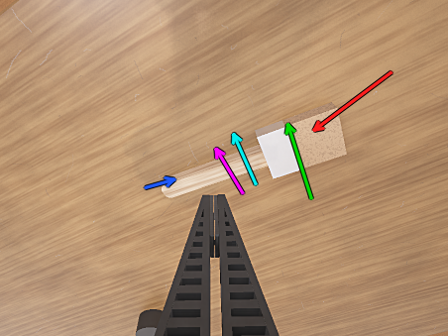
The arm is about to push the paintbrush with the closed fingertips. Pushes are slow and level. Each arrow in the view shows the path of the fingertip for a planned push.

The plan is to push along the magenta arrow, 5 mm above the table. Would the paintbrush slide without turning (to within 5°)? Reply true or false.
false
